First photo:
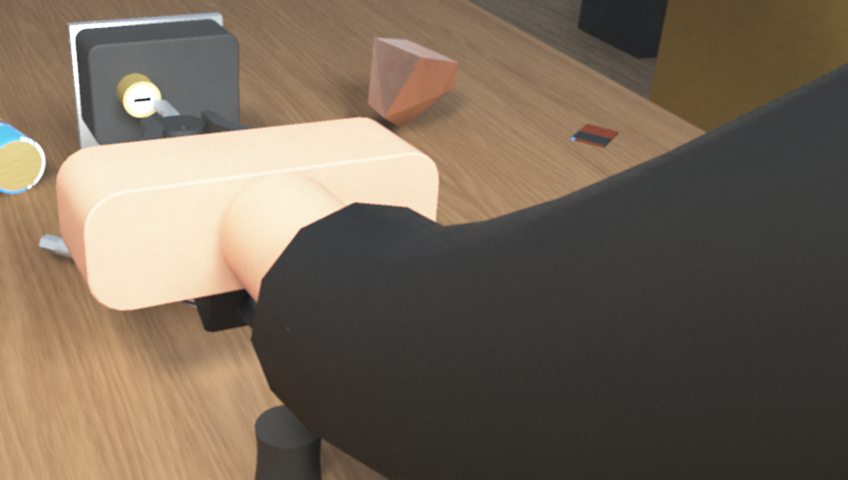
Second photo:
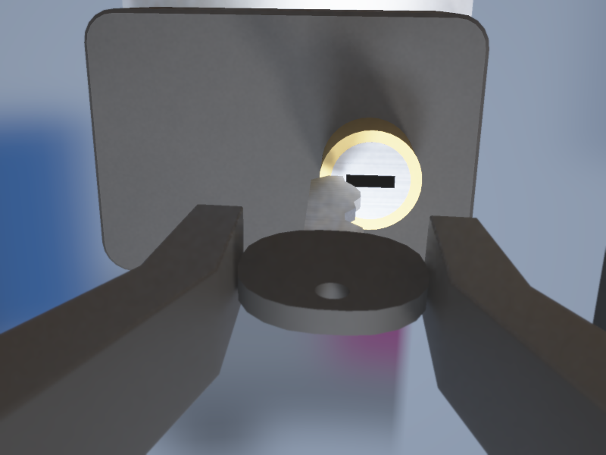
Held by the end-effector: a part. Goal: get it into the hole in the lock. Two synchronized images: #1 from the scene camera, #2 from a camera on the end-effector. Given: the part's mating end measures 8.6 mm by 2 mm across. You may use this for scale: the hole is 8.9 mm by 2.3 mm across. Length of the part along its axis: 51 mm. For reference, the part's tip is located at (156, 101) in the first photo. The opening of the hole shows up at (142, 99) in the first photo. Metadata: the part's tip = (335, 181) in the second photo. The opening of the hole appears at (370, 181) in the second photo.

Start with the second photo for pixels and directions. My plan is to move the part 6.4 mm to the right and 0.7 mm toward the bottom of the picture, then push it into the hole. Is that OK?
No. Swing the part's back end 3° toward the top of the picture, pivoting on its leading end. Then make that move, and slide it straight in.
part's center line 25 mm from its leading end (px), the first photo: (170, 116)
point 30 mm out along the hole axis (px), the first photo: (159, 120)
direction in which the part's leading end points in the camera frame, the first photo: [-0.49, -0.41, 0.77]
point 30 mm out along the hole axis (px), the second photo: (377, 236)
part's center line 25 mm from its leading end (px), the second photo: (333, 233)
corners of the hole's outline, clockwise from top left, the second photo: (346, 174), (395, 175), (394, 188), (345, 186)
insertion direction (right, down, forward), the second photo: [0.06, -0.32, 0.94]
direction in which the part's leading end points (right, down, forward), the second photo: [0.05, -0.37, 0.93]
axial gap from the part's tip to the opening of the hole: 2.7 mm
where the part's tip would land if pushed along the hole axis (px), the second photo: (335, 177)
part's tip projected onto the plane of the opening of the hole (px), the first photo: (154, 99)
